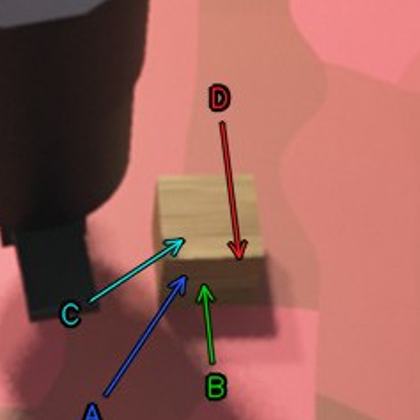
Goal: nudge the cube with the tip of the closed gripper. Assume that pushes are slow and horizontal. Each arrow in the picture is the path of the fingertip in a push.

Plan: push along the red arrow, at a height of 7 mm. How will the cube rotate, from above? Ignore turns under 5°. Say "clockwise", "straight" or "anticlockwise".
clockwise
